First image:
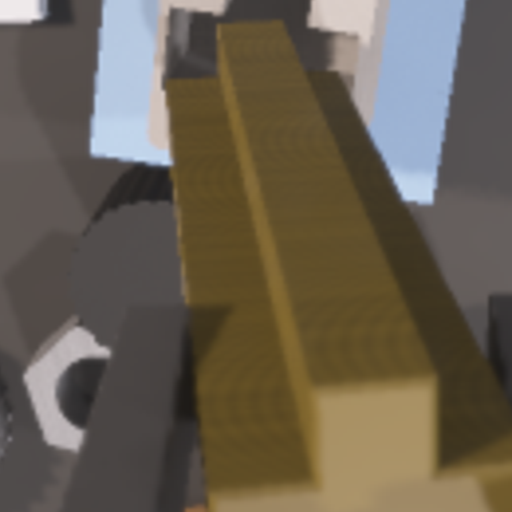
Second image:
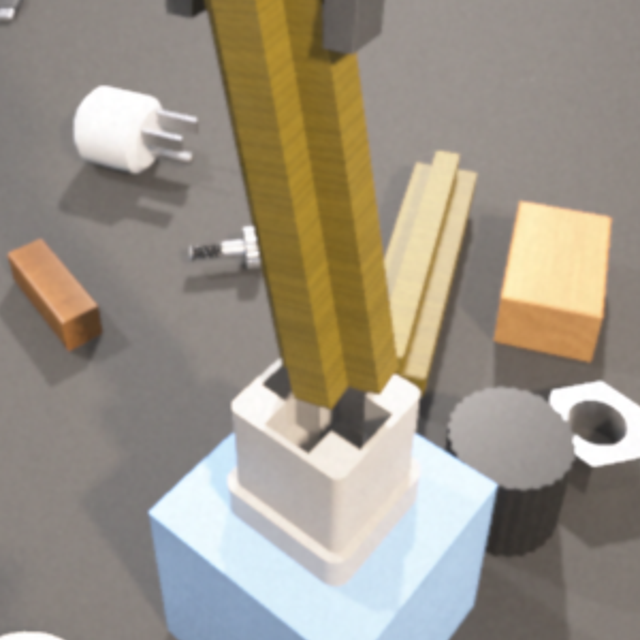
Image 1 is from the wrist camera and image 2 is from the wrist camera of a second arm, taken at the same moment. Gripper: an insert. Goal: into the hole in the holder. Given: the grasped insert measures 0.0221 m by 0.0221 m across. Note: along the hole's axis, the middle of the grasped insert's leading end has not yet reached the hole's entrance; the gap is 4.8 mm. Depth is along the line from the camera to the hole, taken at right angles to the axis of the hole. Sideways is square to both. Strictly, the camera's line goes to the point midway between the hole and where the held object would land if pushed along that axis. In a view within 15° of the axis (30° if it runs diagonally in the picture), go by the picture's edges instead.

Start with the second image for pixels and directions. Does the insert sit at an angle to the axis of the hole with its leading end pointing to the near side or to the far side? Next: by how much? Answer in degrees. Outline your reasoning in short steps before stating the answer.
If it were straight, the insert would be seen about 41° from end-on
It's seen about 48° from end-on
Its back end leans 48 - 41 = 7° to the far side, so its leading end points to the near side
Answer: Near side, 7 degrees
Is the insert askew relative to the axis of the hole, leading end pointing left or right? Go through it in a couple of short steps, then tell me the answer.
Leading end at (339, 369)
50 mm back along its center line: (302, 153)
If it were straight, that would be at (345, 170)
The difference has a component of 44.3 px left
At about 5.87 px/mm, that's 44.3 / 5.87 = 7.5 mm
Its back end leans asin(7.5 / 50) = 9° that way, so its leading end points right
Answer: Right
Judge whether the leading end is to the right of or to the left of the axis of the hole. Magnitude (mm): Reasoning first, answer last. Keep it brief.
Leading end at (339, 369), hole at (325, 399)
Gap along the axis ≈ 4.8 mm
Pushed straight in, it lands at (339, 385)
Its miss has a component of 13.0 px right
Scale that way ≈ 5.02 px/mm
Offset = 13.0 / 5.02 = 2.6 mm
Answer: Right, 2.6 mm
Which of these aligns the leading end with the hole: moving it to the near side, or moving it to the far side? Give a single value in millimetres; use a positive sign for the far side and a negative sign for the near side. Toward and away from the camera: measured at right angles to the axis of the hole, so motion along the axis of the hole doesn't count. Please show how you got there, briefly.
The second image: leading end at (339, 369), hole at (325, 399)
The first image: leading end at (252, 104), hole at (260, 62)
Let g be the gap along the axis, d the offset away from the second image's camera, and s the offset to the right in the second image
s ≈ 2.6 mm
In the second image it looks 5.9 mm out along the axis: 0.63 g + 0.77 d - 0.01 s = 5.9
In the first image it looks 1.3 mm across the axis (right is positive): 0.79 d - 0.61 s = 1.3
Solving: g = 4.9 mm, d = 3.7 mm
Answer: -3.7
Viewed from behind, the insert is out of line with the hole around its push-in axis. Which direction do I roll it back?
Clockwise
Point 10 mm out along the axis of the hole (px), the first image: (252, 81)
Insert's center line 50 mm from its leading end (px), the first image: (295, 249)
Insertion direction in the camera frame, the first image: [0.02, -0.30, 0.95]
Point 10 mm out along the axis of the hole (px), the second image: (326, 365)
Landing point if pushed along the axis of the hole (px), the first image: (256, 95)
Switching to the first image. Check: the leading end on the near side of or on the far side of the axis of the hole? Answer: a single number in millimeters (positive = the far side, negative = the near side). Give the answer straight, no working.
4.3
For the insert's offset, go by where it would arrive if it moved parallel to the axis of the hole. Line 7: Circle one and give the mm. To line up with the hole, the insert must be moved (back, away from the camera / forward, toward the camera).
Forward, toward the camera, 4.3 mm
